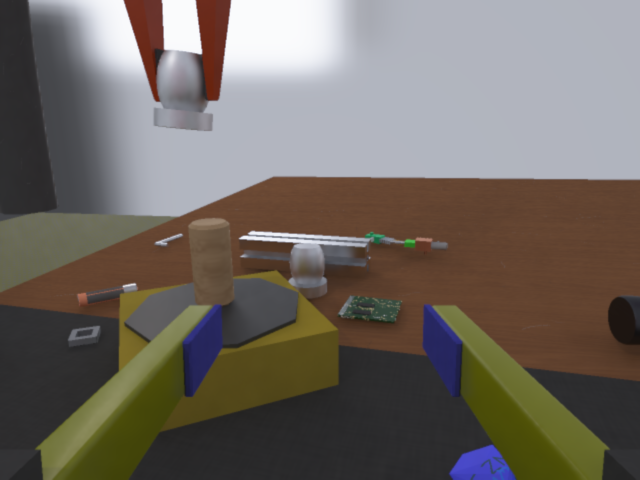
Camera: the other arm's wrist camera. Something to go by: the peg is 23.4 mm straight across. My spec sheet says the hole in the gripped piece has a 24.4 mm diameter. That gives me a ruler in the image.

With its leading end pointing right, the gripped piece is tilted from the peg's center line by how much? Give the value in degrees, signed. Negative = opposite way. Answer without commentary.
-6.7

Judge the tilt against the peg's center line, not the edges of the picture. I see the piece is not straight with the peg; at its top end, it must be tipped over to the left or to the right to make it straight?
It must be tipped to the left.

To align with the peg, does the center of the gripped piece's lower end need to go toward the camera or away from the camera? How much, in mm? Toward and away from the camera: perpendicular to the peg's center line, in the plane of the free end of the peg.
Hard to tell from this view: probably between 26.0 mm toward and 14.0 mm toward. A closer look or another angle would help.

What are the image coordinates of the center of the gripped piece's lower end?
[183, 128]

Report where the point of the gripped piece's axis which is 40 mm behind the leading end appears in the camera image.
[185, 54]

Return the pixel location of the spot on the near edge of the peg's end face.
[209, 225]

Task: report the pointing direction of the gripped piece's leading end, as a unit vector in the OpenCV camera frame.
[-0.10, 0.97, 0.24]

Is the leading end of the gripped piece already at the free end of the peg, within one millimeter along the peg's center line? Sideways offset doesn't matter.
No

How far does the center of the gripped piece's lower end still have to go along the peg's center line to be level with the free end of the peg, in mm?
53.0 mm

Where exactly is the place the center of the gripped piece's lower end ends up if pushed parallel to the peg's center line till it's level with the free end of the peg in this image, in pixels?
[191, 217]
